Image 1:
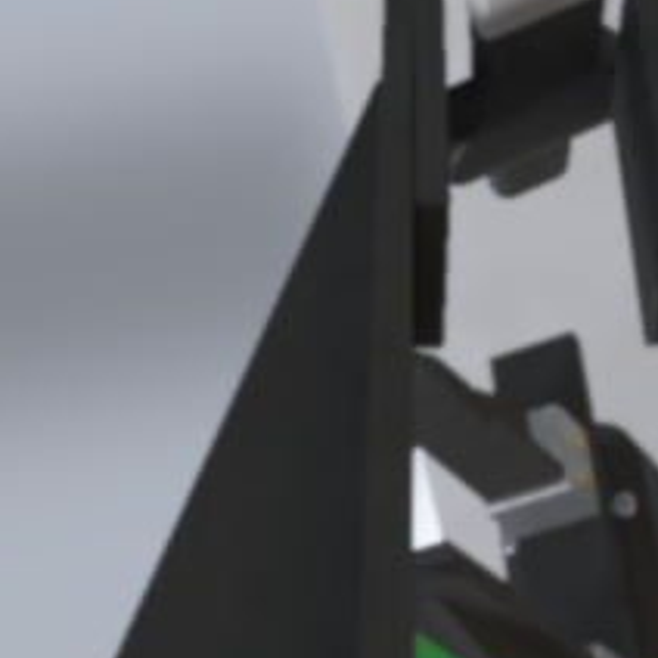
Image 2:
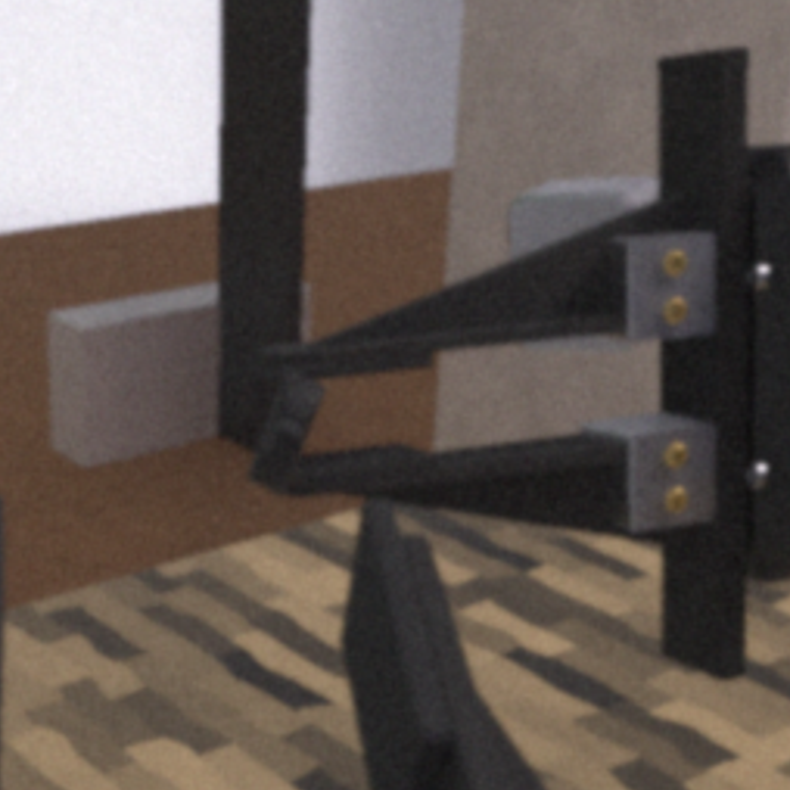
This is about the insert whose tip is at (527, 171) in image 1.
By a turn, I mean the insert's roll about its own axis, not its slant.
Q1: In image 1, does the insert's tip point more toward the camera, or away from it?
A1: away
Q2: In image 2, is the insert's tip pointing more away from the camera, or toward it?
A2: toward
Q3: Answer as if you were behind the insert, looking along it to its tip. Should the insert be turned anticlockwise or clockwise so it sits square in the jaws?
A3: clockwise
